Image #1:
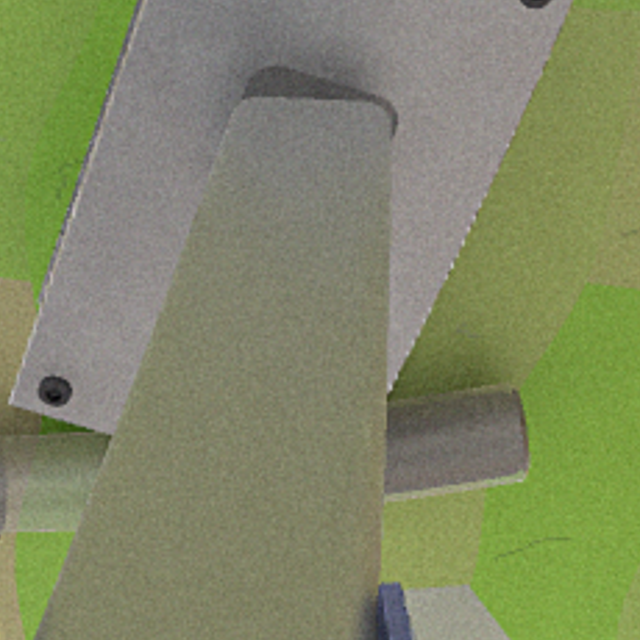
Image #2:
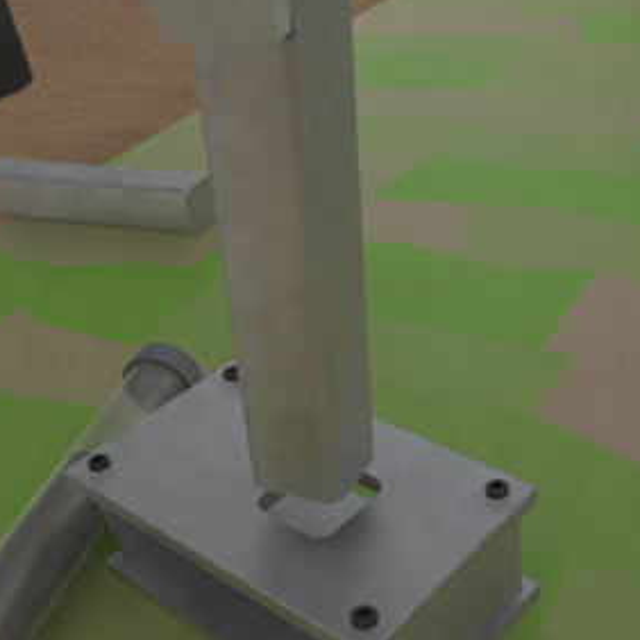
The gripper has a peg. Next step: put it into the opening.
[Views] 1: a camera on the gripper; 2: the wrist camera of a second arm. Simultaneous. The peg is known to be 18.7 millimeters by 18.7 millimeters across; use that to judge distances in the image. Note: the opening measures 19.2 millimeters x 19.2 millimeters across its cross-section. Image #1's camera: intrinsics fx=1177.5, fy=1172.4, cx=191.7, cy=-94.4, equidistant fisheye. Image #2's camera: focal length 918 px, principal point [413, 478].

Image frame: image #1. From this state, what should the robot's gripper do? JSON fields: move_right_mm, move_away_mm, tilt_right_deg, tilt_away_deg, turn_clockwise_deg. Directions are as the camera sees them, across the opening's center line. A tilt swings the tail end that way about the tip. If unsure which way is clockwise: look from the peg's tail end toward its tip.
{"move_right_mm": -0.1, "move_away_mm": 0.1, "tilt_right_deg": 7, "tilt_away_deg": 3, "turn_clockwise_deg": 18}
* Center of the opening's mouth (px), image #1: [305, 150]
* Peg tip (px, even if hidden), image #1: [308, 171]
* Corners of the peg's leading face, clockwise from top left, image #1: [235, 97], [388, 104], [379, 241], [232, 232]
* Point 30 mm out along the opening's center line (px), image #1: [320, 278]
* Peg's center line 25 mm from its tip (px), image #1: [291, 272]
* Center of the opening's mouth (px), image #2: [319, 494]
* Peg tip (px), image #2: [314, 470]
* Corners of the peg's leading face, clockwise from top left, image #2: [294, 438], [376, 454], [337, 506], [250, 486]
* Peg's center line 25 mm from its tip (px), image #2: [303, 351]
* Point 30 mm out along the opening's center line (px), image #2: [290, 364]
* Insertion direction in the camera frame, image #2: [0.10, 0.76, 0.65]
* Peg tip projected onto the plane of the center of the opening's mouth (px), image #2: [320, 494]
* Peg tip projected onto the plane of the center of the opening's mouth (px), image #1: [306, 149]
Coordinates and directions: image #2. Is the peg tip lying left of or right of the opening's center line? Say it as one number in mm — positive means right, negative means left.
0.1
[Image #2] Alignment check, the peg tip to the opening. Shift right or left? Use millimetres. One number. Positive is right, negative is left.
-0.1
